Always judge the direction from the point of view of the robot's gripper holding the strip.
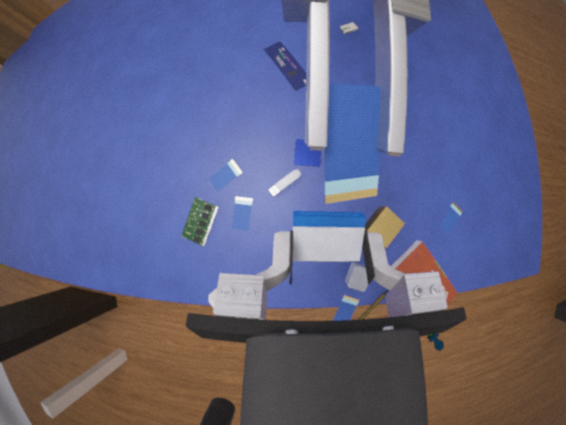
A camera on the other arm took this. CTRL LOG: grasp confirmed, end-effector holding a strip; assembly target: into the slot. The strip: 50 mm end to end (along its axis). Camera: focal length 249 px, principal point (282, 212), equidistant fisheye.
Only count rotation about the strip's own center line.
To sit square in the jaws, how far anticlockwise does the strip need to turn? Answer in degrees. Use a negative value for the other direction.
-17
